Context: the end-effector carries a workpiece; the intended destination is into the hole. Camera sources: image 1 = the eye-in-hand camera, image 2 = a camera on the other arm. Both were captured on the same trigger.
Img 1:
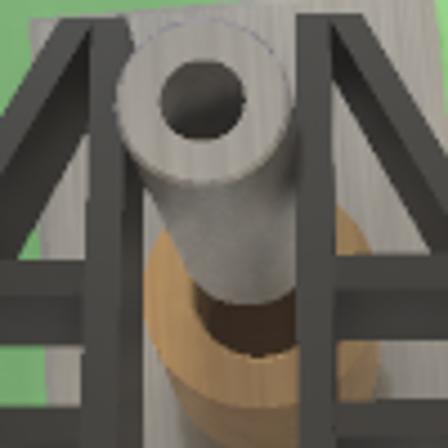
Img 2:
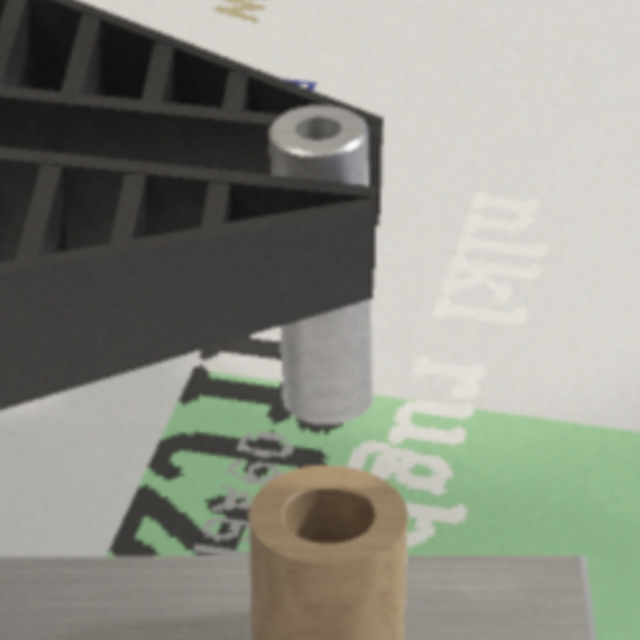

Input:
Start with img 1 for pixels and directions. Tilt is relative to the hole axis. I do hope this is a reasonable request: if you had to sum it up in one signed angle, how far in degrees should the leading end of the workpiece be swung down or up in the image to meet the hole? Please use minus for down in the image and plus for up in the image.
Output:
-2°

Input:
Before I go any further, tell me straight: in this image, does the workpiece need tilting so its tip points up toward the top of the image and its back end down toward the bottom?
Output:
No

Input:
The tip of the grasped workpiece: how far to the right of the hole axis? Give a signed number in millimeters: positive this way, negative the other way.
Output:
0.1

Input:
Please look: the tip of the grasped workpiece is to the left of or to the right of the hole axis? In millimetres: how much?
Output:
0.1 mm right

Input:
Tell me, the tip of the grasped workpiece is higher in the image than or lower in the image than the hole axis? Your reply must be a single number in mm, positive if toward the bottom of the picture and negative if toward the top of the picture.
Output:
0.0
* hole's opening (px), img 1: (260, 291)
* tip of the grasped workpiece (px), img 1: (248, 235)
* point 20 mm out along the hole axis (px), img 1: (240, 203)
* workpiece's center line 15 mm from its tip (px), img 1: (225, 168)
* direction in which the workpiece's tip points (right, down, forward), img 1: [0.03, 0.25, 0.97]
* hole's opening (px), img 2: (328, 514)
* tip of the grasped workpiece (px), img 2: (328, 398)
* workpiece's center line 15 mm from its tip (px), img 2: (323, 255)
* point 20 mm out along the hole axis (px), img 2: (329, 338)
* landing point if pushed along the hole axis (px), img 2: (328, 514)
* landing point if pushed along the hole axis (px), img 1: (261, 291)

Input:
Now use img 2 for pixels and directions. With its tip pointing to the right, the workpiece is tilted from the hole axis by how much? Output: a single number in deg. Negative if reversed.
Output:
2

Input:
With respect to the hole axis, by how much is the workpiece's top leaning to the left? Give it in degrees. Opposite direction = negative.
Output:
2
